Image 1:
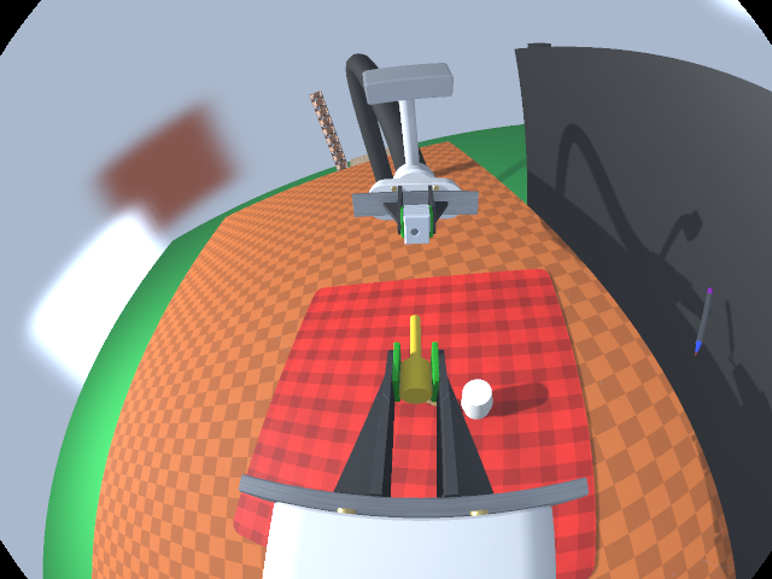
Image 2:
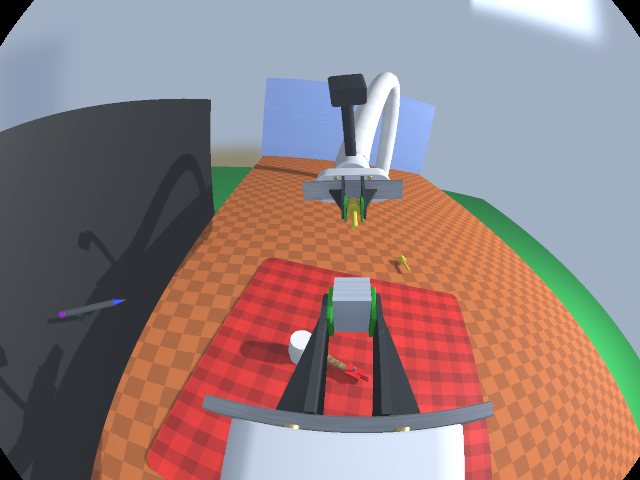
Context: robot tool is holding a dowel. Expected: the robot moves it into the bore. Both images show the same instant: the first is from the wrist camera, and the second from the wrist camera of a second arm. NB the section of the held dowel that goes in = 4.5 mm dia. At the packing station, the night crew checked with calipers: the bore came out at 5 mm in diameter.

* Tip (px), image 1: (415, 318)
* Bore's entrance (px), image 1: (414, 232)
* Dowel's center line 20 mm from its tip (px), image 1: (415, 353)
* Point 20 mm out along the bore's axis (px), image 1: (415, 250)
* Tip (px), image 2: (354, 227)
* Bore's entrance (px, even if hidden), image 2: (354, 293)
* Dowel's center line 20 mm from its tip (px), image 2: (354, 214)
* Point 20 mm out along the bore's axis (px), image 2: (354, 268)
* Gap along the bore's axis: 70.1 mm
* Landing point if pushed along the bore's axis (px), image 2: (355, 296)
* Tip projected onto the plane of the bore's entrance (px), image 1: (414, 234)
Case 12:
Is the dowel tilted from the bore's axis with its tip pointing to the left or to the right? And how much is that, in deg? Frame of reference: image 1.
0°
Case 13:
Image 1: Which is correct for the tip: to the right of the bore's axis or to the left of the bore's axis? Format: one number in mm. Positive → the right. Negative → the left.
-0.4
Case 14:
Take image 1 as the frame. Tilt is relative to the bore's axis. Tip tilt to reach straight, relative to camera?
5° toward the camera.
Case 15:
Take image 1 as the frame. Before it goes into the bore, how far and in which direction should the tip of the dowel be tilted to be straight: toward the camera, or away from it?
5° toward the camera
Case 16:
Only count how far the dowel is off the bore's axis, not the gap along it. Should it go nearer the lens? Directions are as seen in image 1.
Yes
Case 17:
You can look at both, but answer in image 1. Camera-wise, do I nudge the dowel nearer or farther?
nearer
